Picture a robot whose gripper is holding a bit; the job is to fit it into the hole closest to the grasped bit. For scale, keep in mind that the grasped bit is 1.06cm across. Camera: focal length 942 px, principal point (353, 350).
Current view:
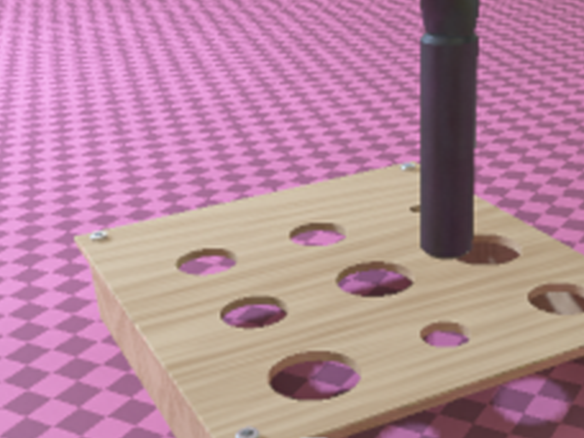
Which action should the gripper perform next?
It's lined up and straight, so push it straight in.

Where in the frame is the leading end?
(446, 250)

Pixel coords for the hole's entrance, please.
(445, 334)

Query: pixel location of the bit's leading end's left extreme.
(425, 250)

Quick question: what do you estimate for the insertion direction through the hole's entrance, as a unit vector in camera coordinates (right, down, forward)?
[0.04, 0.86, 0.51]

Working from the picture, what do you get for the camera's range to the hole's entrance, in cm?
20.1 cm

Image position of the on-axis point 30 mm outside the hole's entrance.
(447, 201)

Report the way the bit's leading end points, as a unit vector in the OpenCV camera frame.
[0.04, 0.86, 0.51]

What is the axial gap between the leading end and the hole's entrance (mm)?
19

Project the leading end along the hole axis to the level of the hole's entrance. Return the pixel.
(445, 333)
